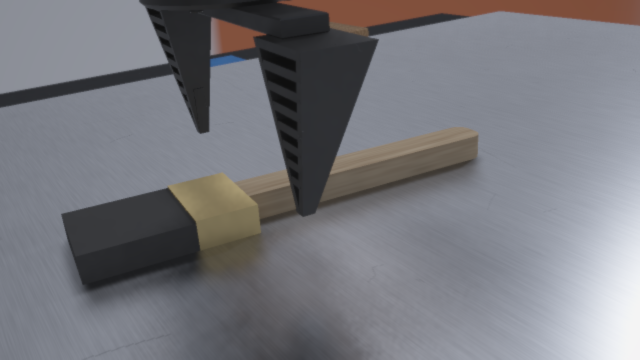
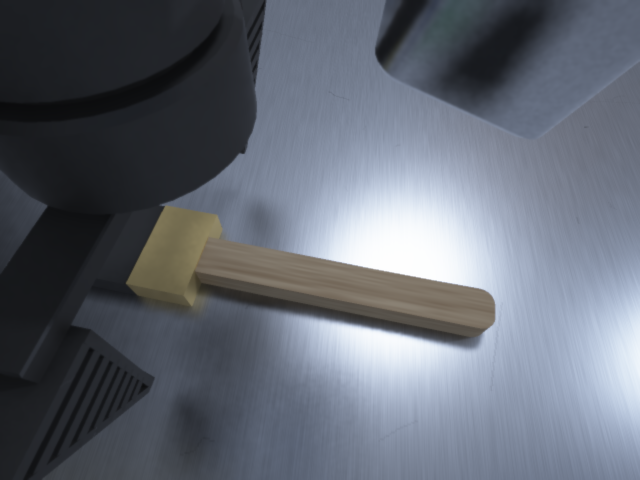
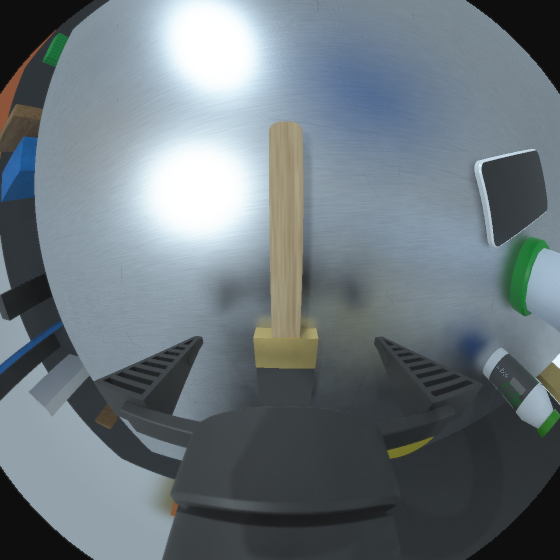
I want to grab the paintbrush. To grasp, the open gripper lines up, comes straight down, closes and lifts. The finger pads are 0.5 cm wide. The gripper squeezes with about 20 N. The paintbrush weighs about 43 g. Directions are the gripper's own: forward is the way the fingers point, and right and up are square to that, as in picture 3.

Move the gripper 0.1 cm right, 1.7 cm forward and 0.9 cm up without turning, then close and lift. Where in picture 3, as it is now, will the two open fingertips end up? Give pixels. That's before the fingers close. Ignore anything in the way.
(211, 315) and (370, 315)

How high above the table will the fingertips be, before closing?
0.6 cm

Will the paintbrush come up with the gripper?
Yes

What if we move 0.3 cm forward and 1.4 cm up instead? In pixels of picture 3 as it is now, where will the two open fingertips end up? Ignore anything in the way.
(200, 318) and (377, 318)

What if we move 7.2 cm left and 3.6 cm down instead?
(137, 365) and (261, 384)
